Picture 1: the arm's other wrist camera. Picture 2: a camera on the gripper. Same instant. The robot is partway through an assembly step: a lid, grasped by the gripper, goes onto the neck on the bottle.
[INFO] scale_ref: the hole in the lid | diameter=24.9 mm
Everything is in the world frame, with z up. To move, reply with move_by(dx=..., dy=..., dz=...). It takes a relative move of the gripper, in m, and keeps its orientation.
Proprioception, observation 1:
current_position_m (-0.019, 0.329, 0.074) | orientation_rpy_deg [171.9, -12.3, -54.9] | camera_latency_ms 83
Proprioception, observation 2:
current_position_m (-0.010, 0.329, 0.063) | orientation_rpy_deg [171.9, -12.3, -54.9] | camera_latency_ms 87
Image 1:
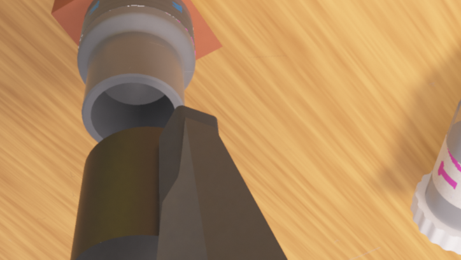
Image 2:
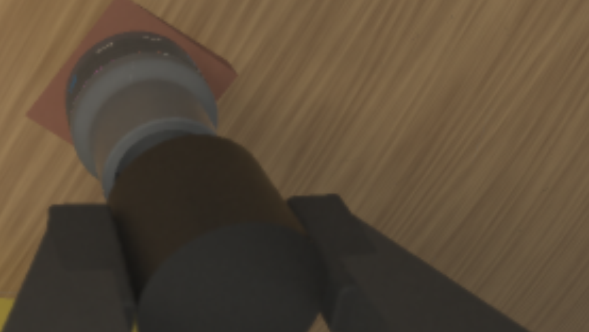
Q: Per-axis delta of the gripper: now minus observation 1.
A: (0.009, 0.000, -0.011)
